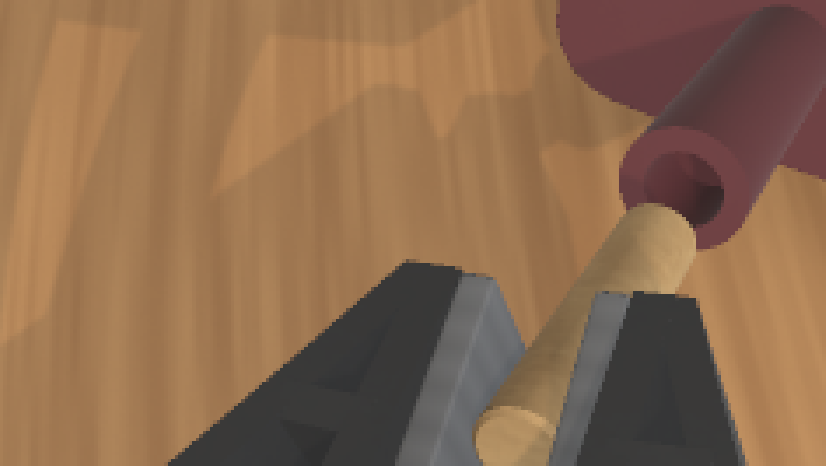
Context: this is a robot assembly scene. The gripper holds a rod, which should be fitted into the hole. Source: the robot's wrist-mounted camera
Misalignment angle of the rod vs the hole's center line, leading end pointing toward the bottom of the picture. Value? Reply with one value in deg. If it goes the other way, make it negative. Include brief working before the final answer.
Leading end at (658, 238)
30 mm back along its center line: (529, 441)
If it were straight, that would be at (525, 420)
The difference has a component of 21.1 px toward the bottom of the picture
At about 13.91 px/mm, that's 21.1 / 13.91 = 1.5 mm
Its rear end leans asin(1.5 / 30) = 3° that way, so its leading end points toward the top of the picture
Answer: -3
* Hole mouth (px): (683, 189)
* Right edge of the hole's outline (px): (724, 192)
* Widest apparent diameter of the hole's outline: 84 px
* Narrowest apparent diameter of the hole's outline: 71 px
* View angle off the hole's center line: 26°
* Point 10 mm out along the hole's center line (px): (651, 233)
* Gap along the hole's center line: 10.7 mm
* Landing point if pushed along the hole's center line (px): (692, 190)
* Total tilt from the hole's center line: 3°
